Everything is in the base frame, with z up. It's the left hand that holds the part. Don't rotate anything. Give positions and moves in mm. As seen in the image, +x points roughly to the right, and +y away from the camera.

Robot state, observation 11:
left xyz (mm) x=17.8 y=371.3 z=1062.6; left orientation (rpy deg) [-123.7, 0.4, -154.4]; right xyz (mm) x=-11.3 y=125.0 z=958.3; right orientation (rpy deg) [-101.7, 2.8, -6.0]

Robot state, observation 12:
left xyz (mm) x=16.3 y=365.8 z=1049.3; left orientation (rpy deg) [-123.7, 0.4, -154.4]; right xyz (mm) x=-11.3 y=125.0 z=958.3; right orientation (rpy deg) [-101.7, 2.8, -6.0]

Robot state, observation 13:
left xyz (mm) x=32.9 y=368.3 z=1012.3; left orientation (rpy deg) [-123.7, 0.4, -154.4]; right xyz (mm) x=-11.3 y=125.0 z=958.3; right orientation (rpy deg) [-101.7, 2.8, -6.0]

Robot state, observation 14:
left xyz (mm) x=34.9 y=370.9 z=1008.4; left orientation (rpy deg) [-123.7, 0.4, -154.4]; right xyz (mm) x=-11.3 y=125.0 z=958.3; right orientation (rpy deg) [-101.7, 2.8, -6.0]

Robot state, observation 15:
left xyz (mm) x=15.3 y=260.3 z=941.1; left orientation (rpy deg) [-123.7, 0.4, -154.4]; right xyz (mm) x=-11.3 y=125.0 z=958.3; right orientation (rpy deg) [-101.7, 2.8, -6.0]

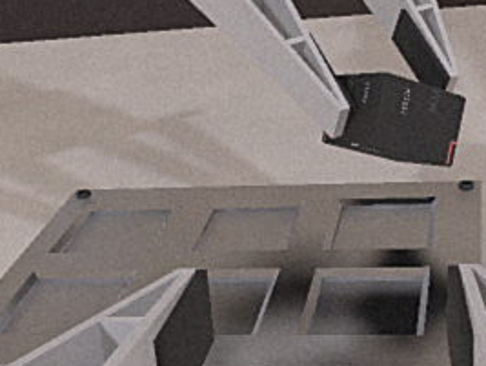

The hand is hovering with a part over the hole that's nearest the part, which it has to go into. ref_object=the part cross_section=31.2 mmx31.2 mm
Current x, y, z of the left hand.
x=15.3 y=260.3 z=941.1
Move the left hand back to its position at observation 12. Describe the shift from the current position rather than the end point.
x=1.0 y=105.5 z=108.2
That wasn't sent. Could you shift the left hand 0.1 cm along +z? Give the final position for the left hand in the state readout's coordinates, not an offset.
x=15.3 y=260.3 z=942.1
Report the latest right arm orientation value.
[-101.7, 2.8, -6.0]
